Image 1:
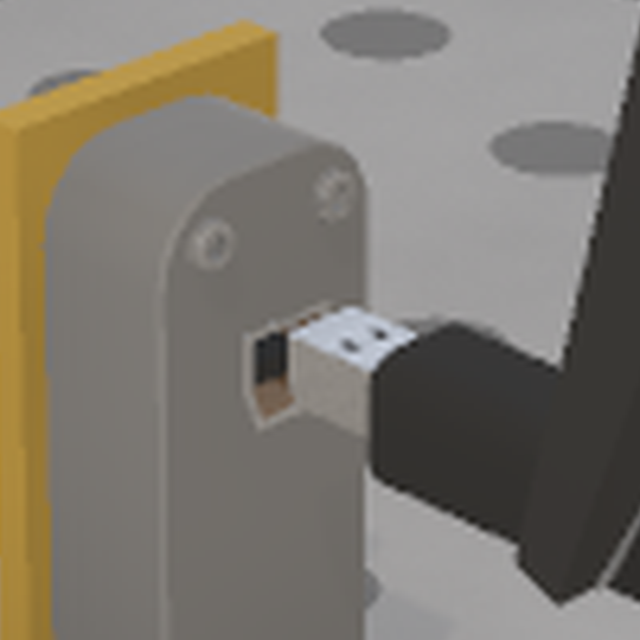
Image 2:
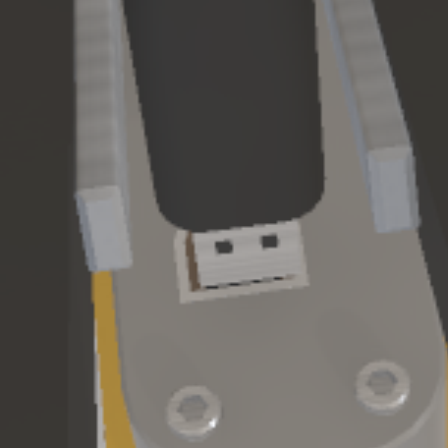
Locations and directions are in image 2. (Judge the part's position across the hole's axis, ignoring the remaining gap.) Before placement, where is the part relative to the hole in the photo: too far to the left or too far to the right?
It's too far to the right.

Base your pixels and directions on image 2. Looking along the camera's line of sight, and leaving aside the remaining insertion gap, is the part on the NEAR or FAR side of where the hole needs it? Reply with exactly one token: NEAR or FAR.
NEAR

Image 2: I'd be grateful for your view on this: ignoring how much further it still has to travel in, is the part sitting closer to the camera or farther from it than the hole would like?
closer
